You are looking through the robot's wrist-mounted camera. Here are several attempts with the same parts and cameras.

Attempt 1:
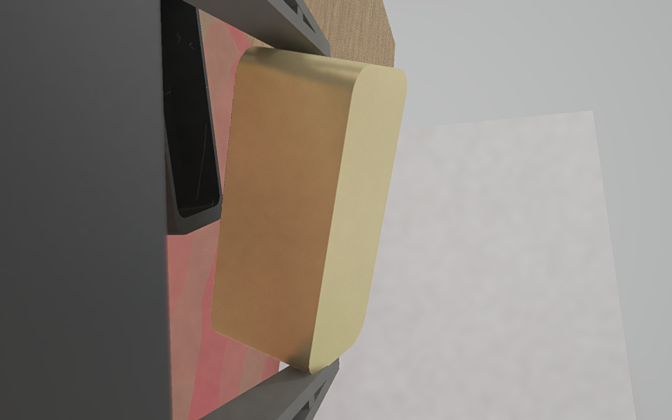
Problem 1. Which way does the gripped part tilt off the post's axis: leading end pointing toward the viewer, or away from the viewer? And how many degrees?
11° away

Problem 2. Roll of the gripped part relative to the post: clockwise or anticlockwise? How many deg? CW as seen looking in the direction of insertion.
1° clockwise

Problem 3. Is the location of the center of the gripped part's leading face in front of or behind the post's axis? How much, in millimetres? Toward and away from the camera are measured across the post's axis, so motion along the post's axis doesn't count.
6 mm behind

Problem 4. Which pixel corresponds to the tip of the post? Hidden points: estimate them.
(185, 95)

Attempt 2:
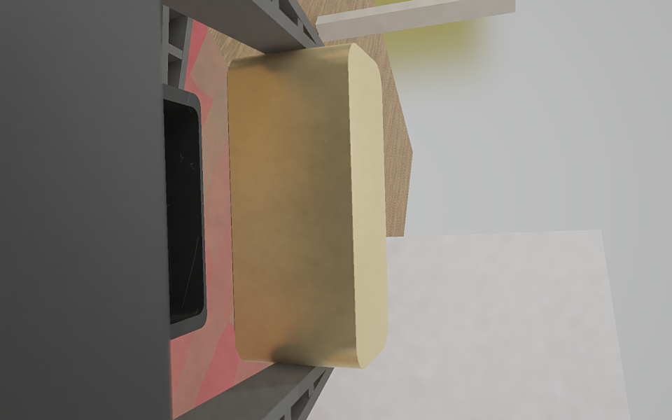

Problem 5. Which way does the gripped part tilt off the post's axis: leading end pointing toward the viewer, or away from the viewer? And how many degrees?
0°

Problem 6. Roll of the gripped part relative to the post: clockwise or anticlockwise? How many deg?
0°

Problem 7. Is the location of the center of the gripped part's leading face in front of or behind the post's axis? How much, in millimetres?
0 mm

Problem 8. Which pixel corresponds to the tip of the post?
(180, 211)

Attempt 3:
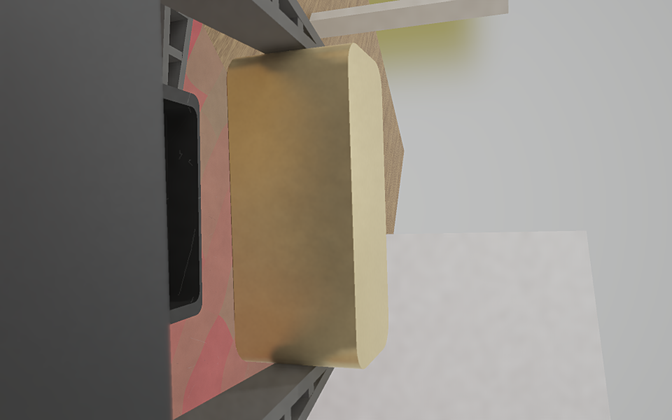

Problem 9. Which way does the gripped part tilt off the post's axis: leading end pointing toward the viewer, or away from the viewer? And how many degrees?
1° away

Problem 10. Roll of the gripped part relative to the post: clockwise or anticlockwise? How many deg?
0°

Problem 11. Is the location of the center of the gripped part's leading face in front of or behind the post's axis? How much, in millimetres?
7 mm in front

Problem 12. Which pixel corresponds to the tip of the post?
(178, 204)

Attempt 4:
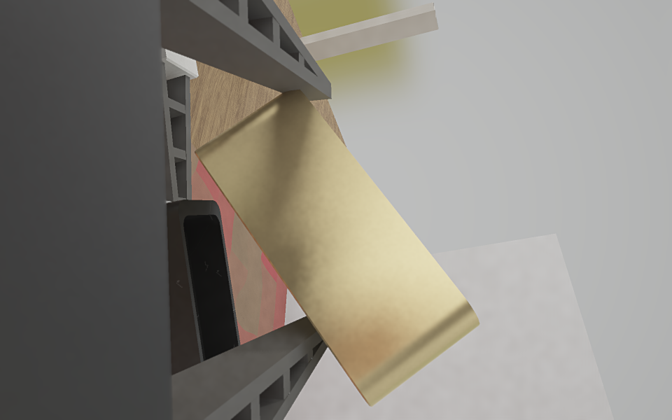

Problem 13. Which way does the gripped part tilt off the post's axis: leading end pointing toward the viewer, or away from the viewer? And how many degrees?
17° toward

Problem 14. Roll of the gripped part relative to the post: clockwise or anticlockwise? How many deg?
12° clockwise

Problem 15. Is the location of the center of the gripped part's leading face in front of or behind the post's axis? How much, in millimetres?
5 mm in front

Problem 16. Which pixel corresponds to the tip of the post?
(218, 325)

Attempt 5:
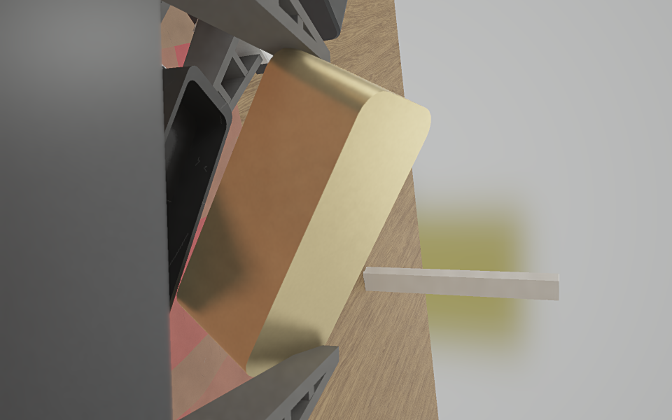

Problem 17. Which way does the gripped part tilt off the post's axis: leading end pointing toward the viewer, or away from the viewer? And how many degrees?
16° away

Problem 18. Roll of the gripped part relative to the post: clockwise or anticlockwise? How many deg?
28° anticlockwise

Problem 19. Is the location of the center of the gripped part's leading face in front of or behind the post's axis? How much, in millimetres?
8 mm behind

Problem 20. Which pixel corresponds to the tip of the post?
(178, 190)

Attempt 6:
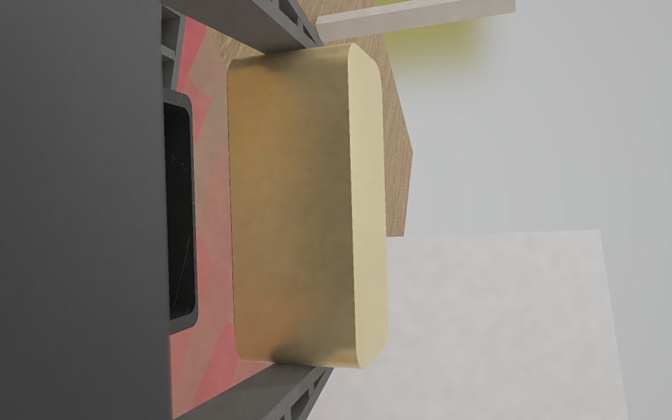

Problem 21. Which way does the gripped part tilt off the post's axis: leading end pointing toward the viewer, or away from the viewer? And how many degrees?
0°

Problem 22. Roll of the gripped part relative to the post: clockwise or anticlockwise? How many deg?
0°

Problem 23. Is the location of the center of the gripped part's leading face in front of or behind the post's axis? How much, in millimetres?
0 mm

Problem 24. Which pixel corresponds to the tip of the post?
(170, 211)

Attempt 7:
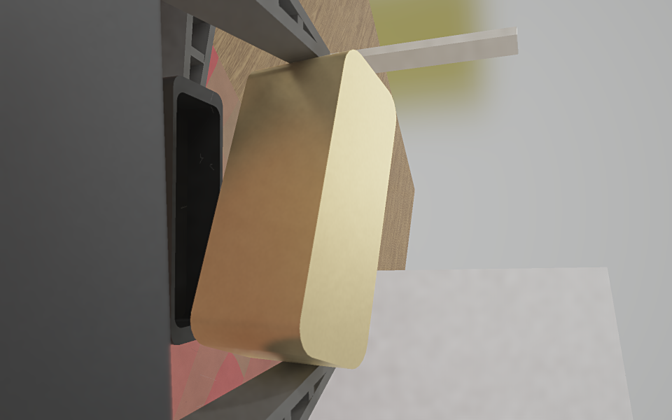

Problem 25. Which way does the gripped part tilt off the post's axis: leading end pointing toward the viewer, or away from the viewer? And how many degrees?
12° away

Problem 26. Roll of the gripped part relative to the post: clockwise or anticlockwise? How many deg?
19° clockwise

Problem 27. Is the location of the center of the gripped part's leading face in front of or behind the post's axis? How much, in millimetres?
4 mm behind

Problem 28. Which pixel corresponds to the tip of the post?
(199, 210)

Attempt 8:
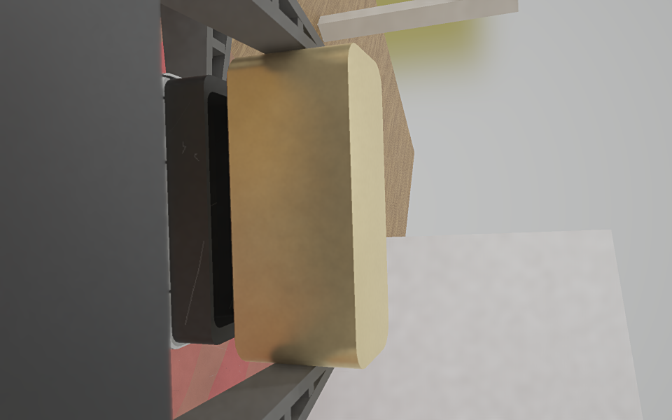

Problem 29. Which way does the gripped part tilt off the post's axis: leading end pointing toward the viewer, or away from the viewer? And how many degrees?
0°

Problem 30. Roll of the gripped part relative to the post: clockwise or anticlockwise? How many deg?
0°

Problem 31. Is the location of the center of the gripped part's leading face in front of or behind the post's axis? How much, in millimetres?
0 mm

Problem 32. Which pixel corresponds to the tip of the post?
(231, 209)
